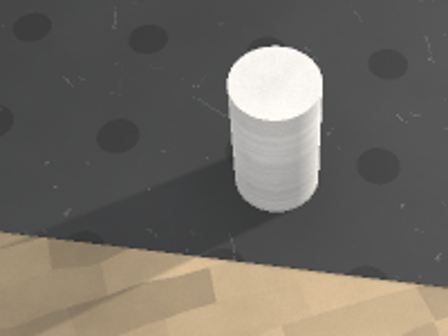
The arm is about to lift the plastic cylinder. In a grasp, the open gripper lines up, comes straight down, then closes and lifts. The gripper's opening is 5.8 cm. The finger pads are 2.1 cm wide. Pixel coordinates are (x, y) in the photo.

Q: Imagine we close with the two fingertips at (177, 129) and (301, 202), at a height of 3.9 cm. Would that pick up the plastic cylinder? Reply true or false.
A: false
